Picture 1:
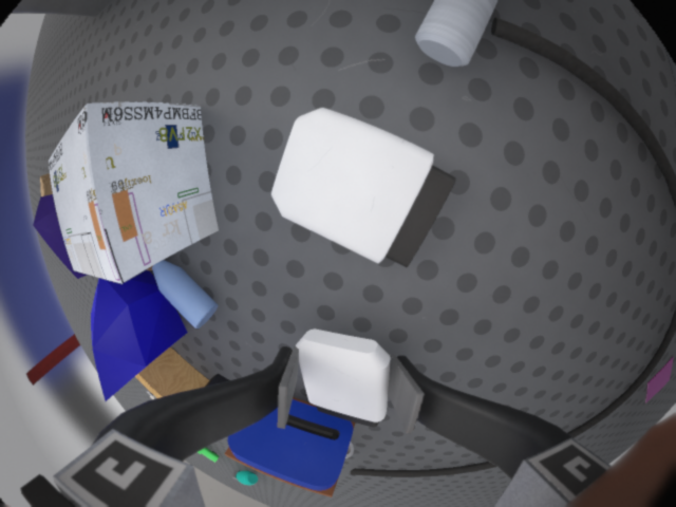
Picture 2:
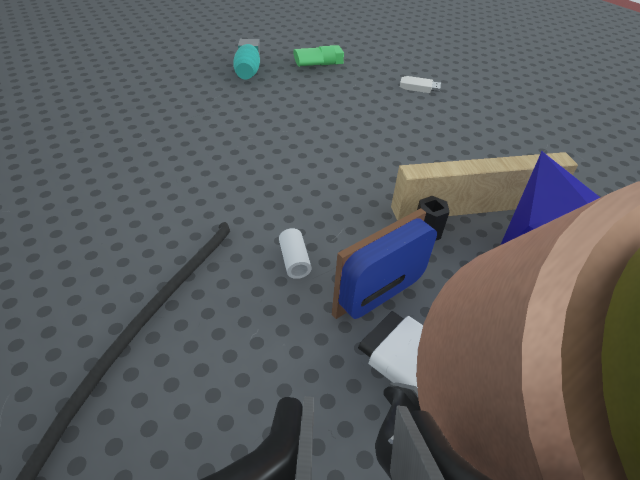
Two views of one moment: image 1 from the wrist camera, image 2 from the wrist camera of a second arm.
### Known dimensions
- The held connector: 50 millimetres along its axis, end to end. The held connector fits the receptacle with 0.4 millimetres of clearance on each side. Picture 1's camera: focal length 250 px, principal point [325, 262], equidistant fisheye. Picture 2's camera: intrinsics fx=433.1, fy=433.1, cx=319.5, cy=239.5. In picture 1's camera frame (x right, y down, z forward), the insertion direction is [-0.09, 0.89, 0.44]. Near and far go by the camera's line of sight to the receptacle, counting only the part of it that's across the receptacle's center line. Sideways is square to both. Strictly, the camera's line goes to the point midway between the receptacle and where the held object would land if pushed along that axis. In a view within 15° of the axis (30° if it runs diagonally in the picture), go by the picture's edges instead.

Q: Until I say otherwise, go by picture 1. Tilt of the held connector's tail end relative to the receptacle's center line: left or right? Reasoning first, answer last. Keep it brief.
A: Tip at [347, 415]
30 mm back along its center line: [343, 376]
If it were straight, that would be at [358, 381]
The difference has a component of 15.6 px left
At about 2.42 px/mm, that's 15.6 / 2.42 = 6.4 mm
Its tail end leans asin(6.4 / 30) = 12° that way, so its tip points right
Answer: left
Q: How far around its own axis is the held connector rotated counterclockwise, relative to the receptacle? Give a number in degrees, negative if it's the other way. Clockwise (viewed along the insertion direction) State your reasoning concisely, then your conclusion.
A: Across its tip, its midline runs from [318, 406] to [378, 423]
Matched to the receptacle, that would run from [316, 409] to [379, 419]
So it's rolled about 9° clockwise
Answer: -9
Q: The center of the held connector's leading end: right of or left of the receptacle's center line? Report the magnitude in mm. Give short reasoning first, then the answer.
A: Tip at [347, 415], receptacle at [309, 426]
Gap along the axis ≈ 13.5 mm
Pushed straight in, it lands at [343, 426]
Its miss has a component of 33.4 px right
Scale that way ≈ 1.9 px/mm
Offset = 33.4 / 1.9 = 17.6 mm
Answer: right, 17.6 mm
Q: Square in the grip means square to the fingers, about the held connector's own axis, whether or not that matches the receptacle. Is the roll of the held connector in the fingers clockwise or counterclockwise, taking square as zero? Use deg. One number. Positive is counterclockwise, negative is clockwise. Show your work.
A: Across its tip, its midline runs from [318, 406] to [378, 423]
Square in the fingers, that would run from [314, 416] to [379, 412]
So it's rolled about 24° clockwise
Answer: -24
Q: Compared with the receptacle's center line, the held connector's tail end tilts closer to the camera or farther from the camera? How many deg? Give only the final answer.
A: farther, 3 deg
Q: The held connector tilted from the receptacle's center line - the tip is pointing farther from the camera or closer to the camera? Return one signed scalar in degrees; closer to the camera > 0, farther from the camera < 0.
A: 3
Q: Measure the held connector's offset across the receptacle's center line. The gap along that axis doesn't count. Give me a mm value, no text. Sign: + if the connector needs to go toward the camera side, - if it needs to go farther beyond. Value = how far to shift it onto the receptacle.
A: 4.4
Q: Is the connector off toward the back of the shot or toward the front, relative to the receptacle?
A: Toward the back
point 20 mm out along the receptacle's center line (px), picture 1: [310, 409]
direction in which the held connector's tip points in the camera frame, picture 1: [0.11, 0.93, 0.36]
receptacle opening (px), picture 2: [383, 290]
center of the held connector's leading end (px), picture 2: [375, 328]
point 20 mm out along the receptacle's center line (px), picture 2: [409, 314]
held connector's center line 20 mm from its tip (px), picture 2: [407, 351]
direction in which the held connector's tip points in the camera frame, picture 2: [-0.76, -0.50, 0.42]
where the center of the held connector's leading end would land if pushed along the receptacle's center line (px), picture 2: [359, 311]
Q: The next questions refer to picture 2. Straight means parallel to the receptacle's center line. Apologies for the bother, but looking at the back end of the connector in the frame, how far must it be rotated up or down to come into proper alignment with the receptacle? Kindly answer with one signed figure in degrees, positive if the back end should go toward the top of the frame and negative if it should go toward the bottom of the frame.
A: -10°
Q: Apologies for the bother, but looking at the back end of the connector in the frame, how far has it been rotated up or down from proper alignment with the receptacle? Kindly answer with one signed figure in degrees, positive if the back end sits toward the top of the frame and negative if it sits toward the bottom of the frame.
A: +10°
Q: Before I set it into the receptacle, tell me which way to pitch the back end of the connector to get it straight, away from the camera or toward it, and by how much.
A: Toward the camera by 8°
